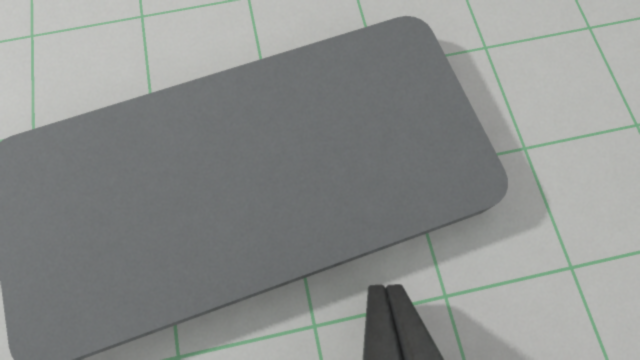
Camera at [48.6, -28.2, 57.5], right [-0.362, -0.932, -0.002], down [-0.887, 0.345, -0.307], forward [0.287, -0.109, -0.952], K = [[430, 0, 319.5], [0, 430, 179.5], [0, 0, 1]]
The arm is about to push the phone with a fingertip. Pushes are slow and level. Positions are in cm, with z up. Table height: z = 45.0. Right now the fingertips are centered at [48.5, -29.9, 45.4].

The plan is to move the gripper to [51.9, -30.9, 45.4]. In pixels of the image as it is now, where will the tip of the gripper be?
[367, 175]

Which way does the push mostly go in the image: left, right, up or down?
up

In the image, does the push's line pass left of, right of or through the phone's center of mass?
Right of it

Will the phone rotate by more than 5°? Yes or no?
Yes
